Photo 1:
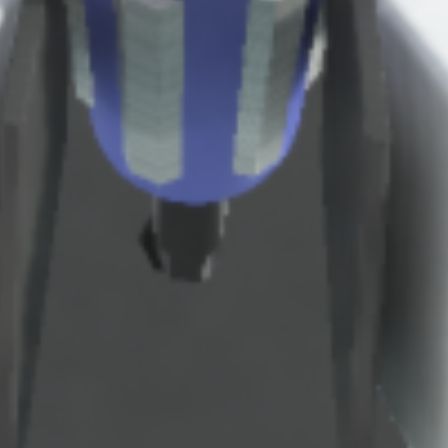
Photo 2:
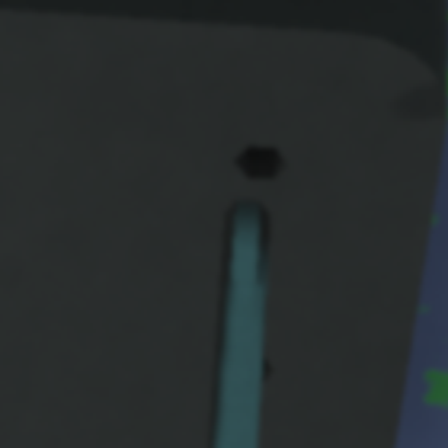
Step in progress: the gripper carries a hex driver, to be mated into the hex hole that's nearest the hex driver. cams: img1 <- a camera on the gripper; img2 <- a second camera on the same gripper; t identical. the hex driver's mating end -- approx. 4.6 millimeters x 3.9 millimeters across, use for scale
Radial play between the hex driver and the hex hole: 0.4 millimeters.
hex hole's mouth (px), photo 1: (175,239)
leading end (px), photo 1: (188,253)
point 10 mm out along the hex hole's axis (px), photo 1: (175,213)
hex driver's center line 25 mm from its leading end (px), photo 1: (191,184)
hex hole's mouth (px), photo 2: (261,163)
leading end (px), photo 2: (248,211)
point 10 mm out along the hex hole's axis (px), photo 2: (256,242)
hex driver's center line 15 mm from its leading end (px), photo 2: (239,337)
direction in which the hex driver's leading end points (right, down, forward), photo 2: [0.04, -0.90, 0.44]
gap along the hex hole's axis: 8.3 mm
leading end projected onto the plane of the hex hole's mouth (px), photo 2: (252,145)
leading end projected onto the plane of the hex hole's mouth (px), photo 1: (187,273)
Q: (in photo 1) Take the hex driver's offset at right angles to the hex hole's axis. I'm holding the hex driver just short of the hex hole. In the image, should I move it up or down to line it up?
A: up
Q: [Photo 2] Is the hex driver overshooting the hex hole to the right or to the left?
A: left
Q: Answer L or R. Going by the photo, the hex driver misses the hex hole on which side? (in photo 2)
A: L
